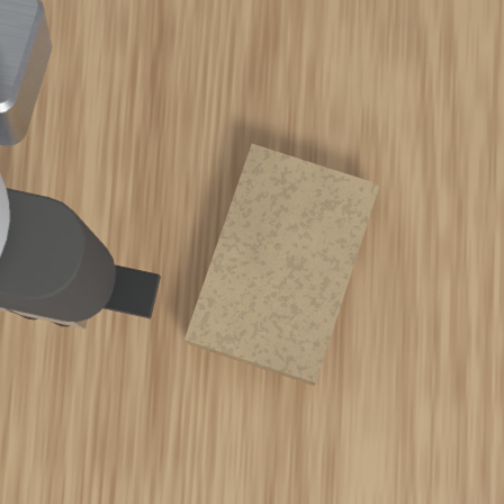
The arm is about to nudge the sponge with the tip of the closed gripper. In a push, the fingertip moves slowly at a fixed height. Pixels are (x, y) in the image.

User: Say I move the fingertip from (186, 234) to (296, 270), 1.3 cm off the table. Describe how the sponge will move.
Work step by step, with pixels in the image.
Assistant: In the image, it goes mostly right.
The center of mass is at (283, 265).
The push's line passes through the center of mass.
Pushing right, through the center of mass, slides it with almost no turn.
Answer: It slides along with almost no turn.
